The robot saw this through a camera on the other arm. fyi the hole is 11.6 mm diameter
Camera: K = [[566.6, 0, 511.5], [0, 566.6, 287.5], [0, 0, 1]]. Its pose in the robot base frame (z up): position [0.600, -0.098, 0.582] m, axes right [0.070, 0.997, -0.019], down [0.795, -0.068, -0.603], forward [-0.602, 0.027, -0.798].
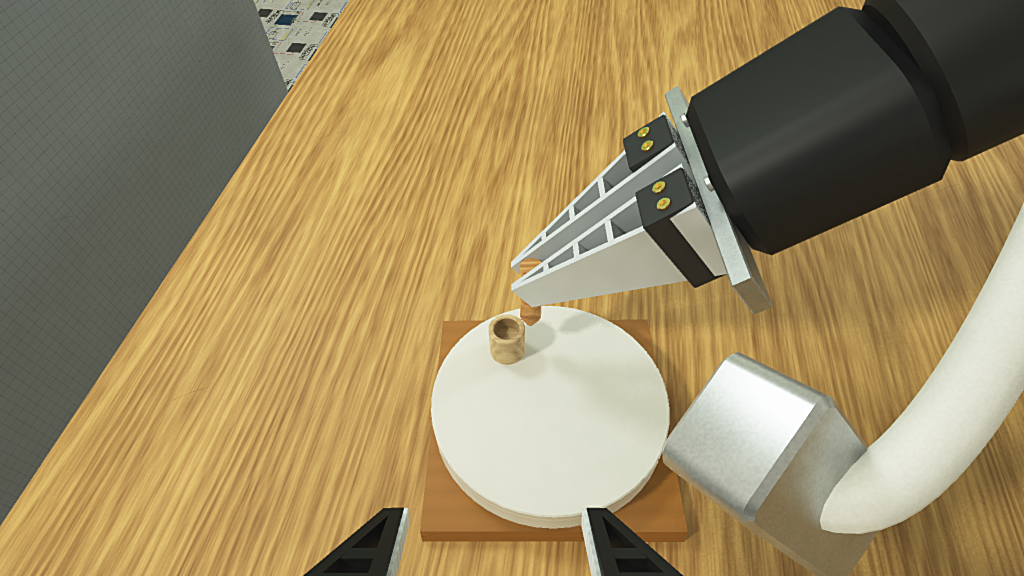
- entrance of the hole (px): [506, 328]
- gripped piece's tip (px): [530, 323]
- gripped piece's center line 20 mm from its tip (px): [531, 293]
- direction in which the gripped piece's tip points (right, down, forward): [0.01, 0.65, 0.76]
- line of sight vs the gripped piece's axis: 37 degrees
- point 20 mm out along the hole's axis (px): [505, 298]
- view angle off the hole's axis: 37 degrees

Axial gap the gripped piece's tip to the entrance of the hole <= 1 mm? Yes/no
yes
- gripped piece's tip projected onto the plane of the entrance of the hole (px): [530, 323]

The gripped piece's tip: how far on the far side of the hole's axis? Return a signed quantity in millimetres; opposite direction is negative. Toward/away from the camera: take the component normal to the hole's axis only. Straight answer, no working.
2

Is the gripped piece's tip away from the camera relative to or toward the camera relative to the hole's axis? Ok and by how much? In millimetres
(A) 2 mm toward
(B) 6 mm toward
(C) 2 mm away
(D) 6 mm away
C

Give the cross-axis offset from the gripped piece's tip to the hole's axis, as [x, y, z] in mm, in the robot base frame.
[1.6, -10.5, 0.2]

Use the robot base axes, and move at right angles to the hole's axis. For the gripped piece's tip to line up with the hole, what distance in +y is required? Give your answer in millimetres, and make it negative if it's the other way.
-10

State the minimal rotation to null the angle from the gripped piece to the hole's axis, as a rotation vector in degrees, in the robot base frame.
[1, 0, 0]

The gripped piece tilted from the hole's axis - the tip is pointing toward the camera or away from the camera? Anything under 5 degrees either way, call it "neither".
neither

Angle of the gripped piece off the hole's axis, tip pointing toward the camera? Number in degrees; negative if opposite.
0

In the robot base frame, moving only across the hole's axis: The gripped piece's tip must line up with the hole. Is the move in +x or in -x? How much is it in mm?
2 mm +x
